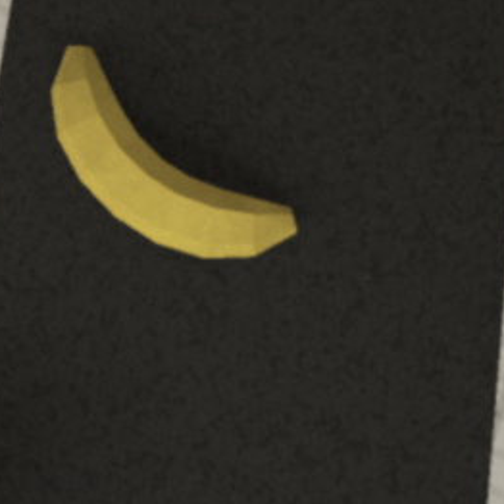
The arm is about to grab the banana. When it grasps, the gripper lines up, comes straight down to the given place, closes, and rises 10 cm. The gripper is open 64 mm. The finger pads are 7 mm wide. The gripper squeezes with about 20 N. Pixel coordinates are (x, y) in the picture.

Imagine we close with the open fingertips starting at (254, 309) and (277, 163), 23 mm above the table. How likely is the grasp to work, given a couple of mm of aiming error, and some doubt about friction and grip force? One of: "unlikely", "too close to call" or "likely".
unlikely
